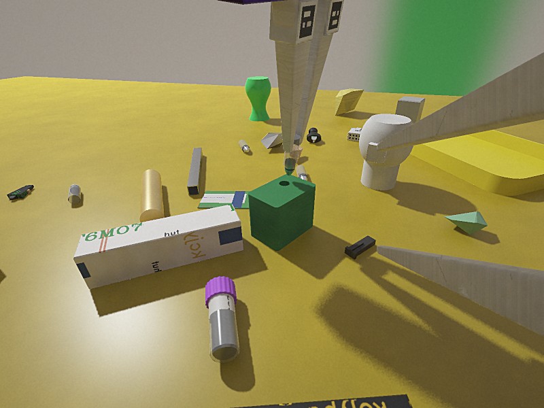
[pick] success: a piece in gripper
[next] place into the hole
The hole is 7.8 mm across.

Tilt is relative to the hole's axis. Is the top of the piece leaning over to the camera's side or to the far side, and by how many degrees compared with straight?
To the camera's side, 9.4 degrees.

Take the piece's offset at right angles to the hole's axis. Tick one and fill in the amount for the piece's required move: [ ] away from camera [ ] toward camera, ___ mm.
Toward camera, 4.7 mm

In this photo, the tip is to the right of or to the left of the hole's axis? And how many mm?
3.1 mm right

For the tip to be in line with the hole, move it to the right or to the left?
left

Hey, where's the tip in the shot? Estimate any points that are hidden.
[288, 174]

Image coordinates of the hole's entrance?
[284, 183]

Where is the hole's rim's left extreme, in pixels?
[279, 183]

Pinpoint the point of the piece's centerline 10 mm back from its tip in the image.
[290, 162]

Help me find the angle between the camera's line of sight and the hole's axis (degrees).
62.5

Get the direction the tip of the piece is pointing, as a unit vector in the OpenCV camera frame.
[-0.06, 0.75, 0.66]

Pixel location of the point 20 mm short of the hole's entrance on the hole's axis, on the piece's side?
[284, 157]

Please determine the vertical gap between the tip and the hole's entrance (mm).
4.9

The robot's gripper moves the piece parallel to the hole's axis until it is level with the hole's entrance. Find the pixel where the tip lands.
[288, 180]
